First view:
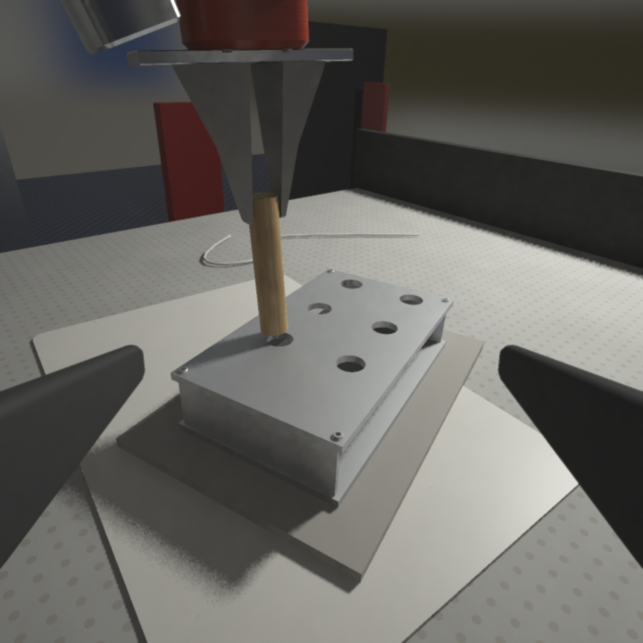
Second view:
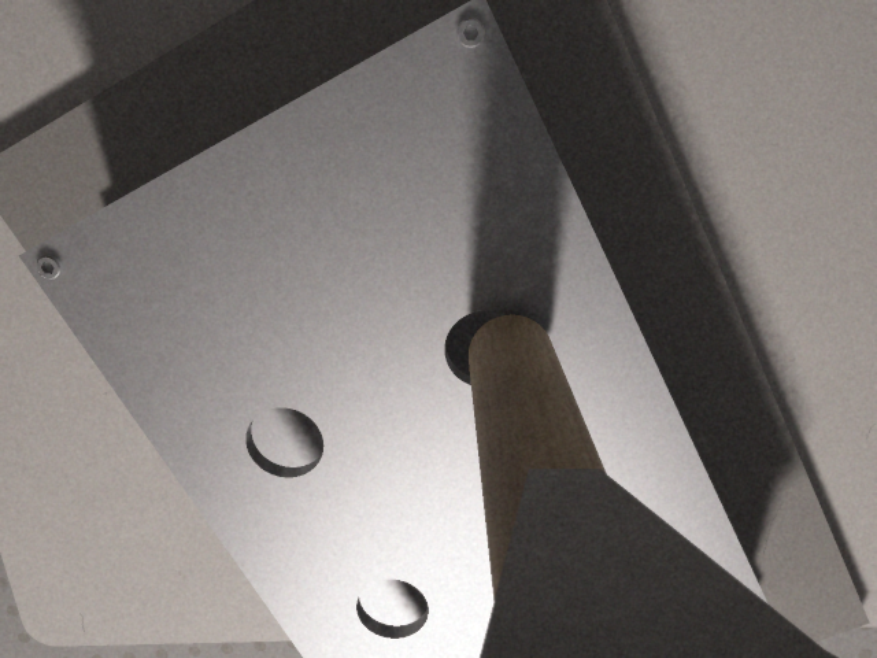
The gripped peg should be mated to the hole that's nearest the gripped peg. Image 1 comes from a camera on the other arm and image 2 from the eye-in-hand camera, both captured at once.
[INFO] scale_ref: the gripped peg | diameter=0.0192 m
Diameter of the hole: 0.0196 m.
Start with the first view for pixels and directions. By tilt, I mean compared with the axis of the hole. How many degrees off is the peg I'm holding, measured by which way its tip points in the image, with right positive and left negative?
4°

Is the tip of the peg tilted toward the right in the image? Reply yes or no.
yes

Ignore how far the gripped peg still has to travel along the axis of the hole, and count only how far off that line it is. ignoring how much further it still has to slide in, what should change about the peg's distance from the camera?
make it closer

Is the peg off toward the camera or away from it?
away

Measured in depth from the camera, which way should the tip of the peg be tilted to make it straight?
Away from the camera
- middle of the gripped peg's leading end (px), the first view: [274, 329]
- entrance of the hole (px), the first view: [279, 339]
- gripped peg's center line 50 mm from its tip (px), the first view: [267, 261]
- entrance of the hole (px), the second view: [486, 350]
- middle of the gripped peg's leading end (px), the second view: [510, 355]
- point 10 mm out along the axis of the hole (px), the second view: [486, 366]
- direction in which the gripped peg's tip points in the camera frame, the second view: [0.00, -0.31, 0.95]
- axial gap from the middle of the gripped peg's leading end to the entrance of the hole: 5.8 mm
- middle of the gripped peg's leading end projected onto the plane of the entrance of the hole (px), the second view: [509, 346]
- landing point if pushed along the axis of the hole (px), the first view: [274, 336]

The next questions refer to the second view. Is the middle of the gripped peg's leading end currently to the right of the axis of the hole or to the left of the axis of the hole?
right

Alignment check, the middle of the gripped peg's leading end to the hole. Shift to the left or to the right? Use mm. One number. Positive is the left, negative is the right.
5.6
